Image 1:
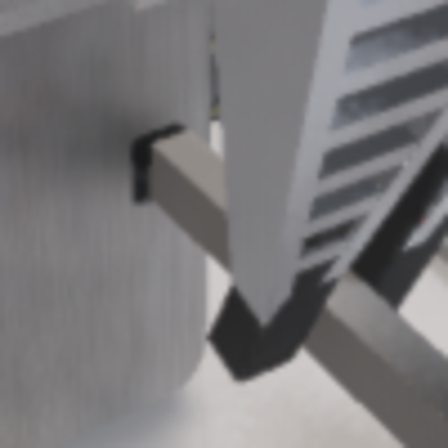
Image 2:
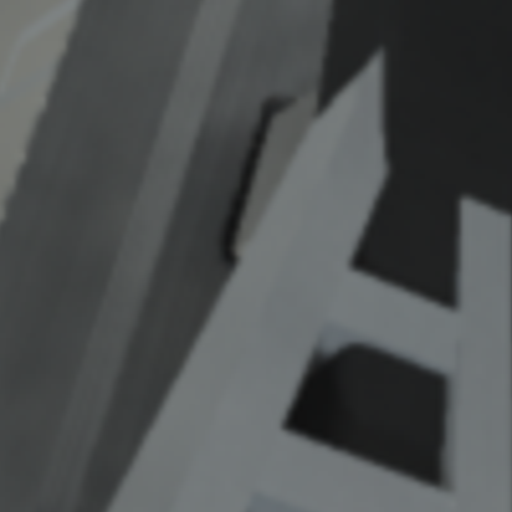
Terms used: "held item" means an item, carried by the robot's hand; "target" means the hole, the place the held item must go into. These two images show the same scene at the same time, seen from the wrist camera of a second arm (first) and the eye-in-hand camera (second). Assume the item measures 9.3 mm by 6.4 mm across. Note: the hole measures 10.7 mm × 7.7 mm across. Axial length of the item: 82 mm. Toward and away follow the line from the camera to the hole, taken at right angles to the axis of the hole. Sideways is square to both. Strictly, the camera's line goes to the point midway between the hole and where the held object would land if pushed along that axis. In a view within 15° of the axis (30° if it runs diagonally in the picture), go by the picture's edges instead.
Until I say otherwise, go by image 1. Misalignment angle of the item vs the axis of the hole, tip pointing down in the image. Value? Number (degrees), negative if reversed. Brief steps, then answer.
Tip at (169, 163)
50 mm back along its center line: (425, 403)
If it were straight, that would be at (429, 383)
The difference has a component of 17.5 px down in the image
At about 9.39 px/mm, that's 17.5 / 9.39 = 1.9 mm
Its back end leans asin(1.9 / 50) = 2° that way, so its tip points up in the image
Answer: -2
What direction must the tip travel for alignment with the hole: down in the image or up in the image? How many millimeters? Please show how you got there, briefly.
Tip at (169, 163), hole at (158, 165)
Gap along the axis ≈ 1.5 mm
Pushed straight in, it lands at (163, 158)
Its miss has a component of 8.2 px up in the image
Scale that way ≈ 7.45 px/mm
Offset = 8.2 / 7.45 = 1.1 mm
Answer: down, 1.1 mm
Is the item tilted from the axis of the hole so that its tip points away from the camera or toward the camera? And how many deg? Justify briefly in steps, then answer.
If it were straight, the item would be seen about 46° from end-on
It's seen about 49° from end-on
Its back end leans 49 - 46 = 3° away from the camera, so its tip points toward the camera
Answer: toward, 3°
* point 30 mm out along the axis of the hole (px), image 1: (297, 283)
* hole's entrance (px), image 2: (299, 197)
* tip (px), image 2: (295, 201)
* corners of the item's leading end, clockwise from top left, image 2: (271, 113), (357, 149), (319, 292), (229, 256)
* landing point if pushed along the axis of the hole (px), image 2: (285, 205)
